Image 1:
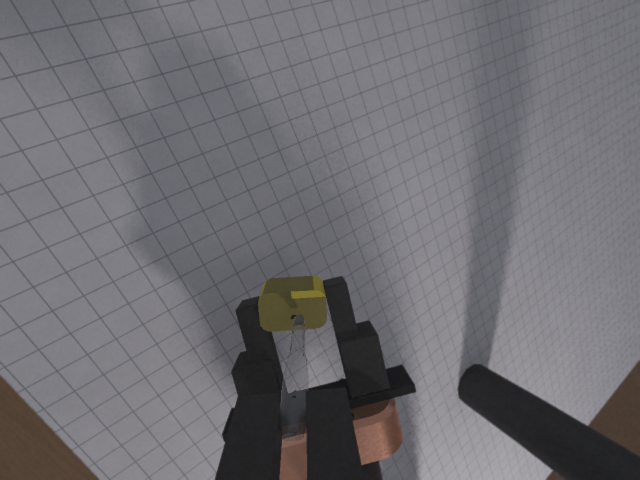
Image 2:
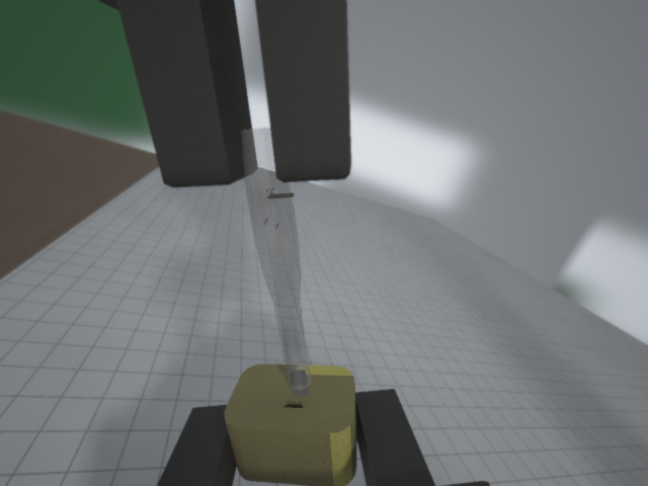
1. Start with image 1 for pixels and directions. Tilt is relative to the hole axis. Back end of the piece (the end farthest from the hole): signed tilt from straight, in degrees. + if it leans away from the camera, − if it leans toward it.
2°
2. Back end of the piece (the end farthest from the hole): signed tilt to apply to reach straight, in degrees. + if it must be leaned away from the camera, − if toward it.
-2°
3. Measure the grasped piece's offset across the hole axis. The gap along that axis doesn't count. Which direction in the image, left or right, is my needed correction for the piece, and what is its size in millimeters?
Left, 2 mm
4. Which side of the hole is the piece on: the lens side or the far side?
the lens side
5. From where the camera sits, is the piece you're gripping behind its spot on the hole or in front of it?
In front
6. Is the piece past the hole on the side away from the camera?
No
